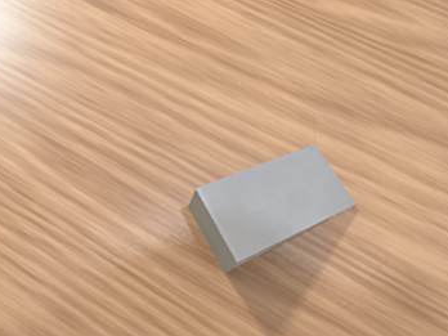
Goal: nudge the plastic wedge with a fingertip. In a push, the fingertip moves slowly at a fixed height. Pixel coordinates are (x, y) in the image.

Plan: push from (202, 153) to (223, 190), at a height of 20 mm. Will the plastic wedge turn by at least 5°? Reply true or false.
true
